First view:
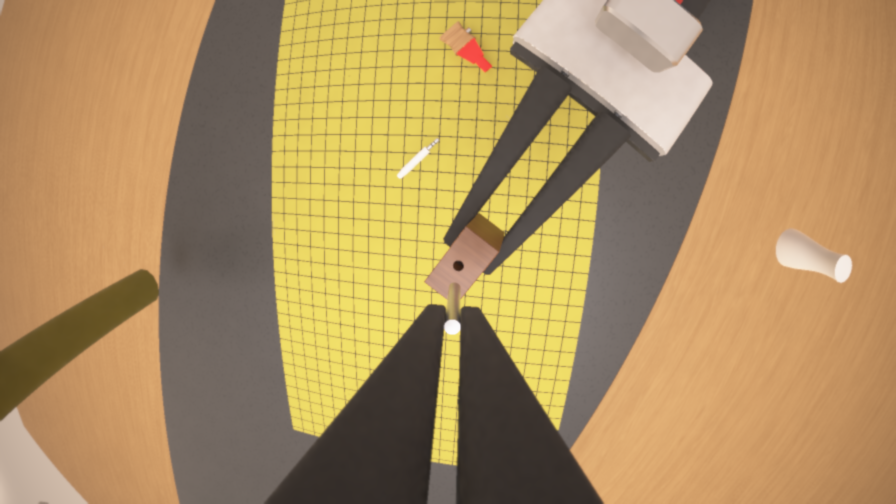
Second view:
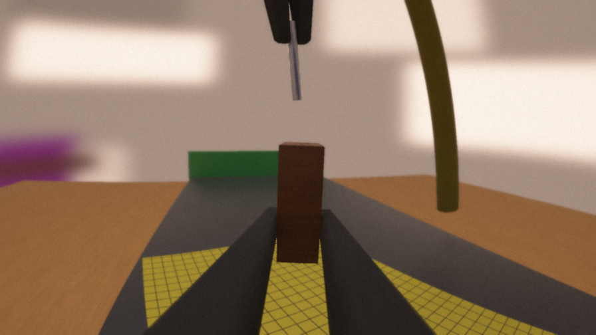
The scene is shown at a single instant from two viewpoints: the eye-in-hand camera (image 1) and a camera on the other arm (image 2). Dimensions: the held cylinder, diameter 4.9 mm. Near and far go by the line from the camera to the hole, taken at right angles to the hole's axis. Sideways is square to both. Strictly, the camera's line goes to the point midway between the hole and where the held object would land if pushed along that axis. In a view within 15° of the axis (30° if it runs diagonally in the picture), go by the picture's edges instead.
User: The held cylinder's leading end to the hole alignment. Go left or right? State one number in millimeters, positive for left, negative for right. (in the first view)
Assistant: 3.6
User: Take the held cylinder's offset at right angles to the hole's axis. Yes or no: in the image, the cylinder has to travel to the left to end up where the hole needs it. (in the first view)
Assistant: Yes
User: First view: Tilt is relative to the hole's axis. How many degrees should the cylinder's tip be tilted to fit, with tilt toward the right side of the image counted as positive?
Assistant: 8°
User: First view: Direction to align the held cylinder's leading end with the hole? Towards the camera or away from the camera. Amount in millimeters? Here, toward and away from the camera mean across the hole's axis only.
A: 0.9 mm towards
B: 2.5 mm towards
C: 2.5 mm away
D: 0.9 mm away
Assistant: B
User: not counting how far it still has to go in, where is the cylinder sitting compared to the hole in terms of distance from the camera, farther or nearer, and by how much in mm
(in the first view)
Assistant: farther, 2.5 mm
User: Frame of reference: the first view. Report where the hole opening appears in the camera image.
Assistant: (458, 265)
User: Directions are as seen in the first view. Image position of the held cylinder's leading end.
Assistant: (454, 288)
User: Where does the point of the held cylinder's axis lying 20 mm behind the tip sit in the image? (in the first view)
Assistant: (453, 305)
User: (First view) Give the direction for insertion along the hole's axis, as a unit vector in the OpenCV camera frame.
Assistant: [0.18, -0.19, 0.97]
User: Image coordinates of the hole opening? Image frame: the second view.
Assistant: (304, 143)
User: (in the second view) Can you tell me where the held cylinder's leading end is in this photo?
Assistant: (297, 100)
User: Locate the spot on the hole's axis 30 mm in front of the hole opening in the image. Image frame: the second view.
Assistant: (306, 79)
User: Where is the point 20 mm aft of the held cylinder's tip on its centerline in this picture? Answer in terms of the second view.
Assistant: (293, 58)
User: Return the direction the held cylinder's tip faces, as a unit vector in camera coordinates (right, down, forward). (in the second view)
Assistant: [0.09, 0.98, 0.19]
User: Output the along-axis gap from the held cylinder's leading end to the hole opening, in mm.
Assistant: 20.3
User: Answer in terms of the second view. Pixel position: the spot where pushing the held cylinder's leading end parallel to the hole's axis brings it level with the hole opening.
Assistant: (296, 143)
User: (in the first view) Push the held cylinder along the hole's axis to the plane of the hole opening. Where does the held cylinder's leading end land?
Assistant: (462, 274)
